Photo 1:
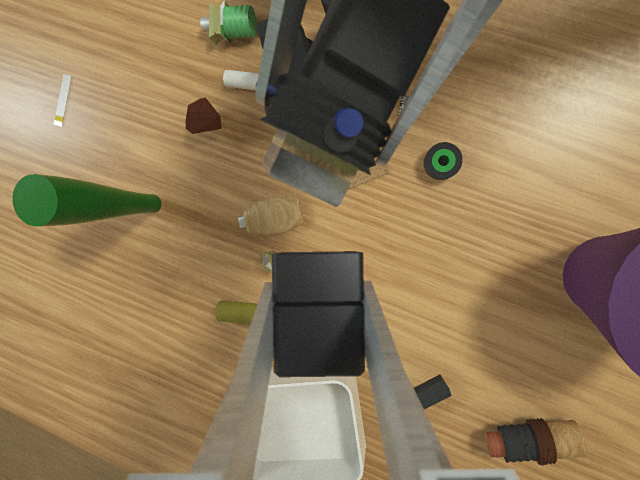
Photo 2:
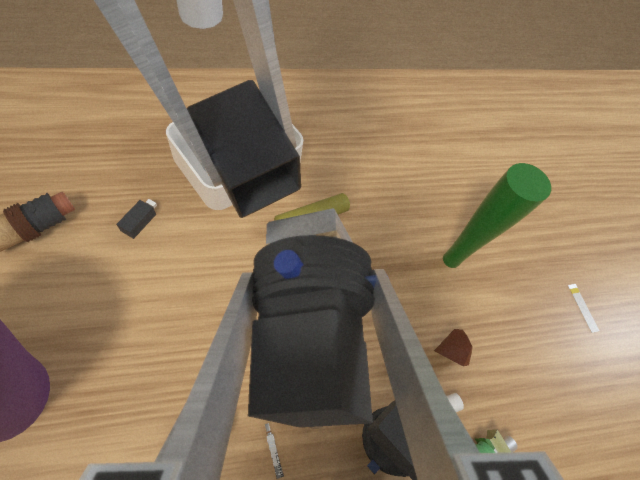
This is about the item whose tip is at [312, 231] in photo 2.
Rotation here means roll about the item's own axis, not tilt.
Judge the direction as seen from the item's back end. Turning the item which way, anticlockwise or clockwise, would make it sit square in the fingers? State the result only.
clockwise
